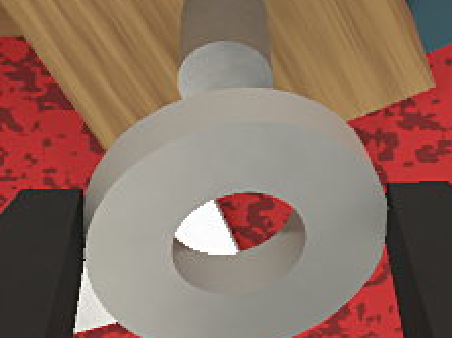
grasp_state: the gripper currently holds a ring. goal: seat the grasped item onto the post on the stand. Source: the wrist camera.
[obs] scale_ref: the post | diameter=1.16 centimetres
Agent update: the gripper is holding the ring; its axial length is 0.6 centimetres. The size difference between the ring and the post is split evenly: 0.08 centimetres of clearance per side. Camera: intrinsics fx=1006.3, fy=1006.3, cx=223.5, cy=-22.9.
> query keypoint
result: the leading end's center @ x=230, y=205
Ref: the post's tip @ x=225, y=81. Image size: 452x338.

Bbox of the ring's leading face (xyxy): [84, 86, 372, 310]
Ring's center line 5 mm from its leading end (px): x=238, y=240
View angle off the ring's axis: 43 deg
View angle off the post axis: 34 deg
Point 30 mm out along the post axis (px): x=227, y=258
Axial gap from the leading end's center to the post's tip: 23.1 mm
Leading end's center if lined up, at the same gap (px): x=226, y=209
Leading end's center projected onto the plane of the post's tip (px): x=228, y=78
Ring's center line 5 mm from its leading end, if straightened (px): x=231, y=240
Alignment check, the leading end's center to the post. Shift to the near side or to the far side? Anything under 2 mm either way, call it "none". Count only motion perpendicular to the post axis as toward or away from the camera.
none
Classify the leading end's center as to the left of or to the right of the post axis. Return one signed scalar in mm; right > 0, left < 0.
0.4
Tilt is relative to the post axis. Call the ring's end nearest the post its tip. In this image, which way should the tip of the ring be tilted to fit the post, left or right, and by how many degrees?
Right, 8 degrees
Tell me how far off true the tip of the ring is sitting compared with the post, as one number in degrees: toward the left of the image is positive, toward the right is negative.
8°
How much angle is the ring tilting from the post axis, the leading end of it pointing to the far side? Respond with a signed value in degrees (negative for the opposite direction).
-1
